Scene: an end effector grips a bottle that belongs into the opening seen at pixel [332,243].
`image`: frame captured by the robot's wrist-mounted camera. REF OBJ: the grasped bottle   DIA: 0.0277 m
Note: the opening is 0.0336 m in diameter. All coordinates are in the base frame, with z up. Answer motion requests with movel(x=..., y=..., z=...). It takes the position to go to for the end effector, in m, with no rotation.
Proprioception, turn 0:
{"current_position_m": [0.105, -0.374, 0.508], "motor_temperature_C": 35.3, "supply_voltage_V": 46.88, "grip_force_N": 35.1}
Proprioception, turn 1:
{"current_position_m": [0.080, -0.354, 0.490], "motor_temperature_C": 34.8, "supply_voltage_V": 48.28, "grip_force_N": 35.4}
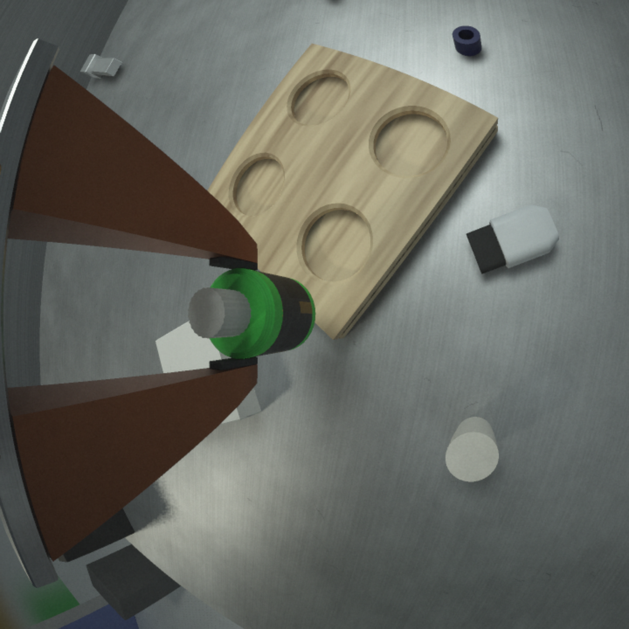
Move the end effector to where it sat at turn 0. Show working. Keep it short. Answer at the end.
Now at [0.080, -0.354, 0.490]
Move by [0.025, -0.020, 0.018]
x: 0.080 + 0.025 = 0.105
y: -0.354 - 0.020 = -0.374
z: 0.490 + 0.018 = 0.508
So: movel(x=0.105, y=-0.374, z=0.508)
